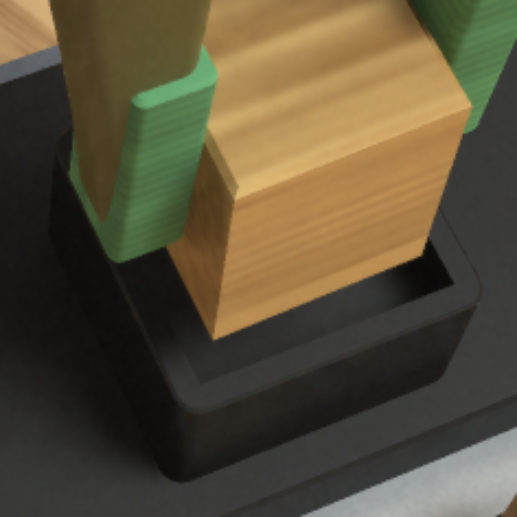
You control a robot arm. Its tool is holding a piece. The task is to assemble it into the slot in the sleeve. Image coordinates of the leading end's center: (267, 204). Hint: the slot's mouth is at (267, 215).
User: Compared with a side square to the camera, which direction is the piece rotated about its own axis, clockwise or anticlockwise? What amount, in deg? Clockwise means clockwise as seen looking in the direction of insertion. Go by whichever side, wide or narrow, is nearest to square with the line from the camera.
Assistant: Anticlockwise, 35.0°
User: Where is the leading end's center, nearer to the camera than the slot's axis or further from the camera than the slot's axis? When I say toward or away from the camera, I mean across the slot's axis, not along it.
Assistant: Nearer
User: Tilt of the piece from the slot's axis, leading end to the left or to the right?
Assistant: Right
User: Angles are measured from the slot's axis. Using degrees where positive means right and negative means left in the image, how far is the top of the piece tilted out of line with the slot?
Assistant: -2.0°
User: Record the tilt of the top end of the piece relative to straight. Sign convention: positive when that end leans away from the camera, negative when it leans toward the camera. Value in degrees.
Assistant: -2.0°
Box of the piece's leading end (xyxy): [126, 81, 410, 334]
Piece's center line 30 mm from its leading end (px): (293, 59)
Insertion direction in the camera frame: [-0.06, 0.45, 0.89]
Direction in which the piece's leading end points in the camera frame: [-0.02, 0.43, 0.90]
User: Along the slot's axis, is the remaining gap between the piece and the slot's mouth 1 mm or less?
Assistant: No
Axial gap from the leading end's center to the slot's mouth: 10.7 mm
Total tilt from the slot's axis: 2.8°
